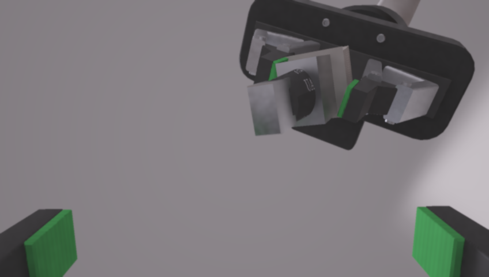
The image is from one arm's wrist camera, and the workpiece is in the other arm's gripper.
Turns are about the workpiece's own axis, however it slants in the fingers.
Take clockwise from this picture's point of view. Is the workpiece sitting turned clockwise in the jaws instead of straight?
No
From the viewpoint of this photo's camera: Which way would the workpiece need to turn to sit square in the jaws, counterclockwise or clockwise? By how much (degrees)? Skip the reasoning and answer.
Clockwise, 27 degrees
